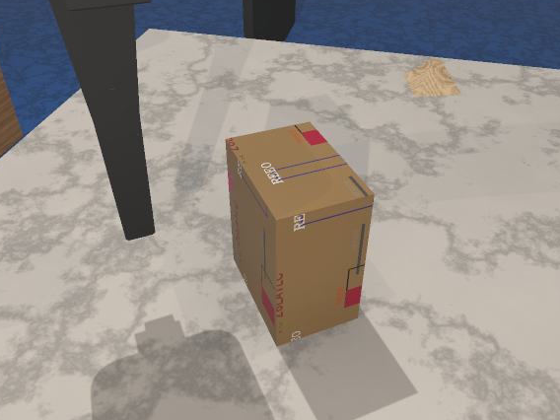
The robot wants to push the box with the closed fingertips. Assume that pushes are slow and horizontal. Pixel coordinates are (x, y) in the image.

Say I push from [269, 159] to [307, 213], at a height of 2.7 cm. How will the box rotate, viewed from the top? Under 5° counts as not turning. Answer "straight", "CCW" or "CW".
CW
